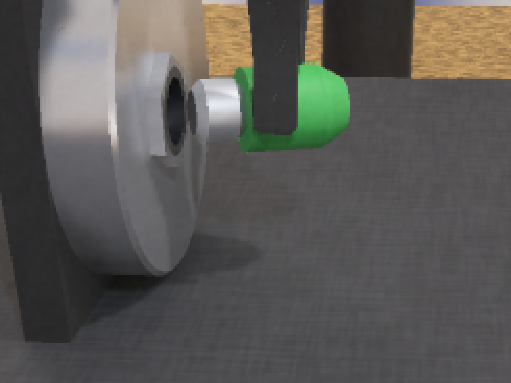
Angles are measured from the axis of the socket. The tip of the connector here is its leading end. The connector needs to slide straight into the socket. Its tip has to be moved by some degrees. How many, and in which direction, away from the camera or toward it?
25 degrees, away from the camera.
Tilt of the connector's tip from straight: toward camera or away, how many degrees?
Toward, 25°
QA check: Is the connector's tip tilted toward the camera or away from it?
The tip is tilted 25° toward the camera.
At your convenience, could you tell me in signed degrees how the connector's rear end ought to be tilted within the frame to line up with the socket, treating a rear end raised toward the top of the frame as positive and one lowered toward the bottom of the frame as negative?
-4°
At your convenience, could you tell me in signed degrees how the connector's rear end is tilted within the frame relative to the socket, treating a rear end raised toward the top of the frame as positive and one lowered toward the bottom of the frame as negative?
+4°
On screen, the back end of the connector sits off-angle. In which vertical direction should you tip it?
Down
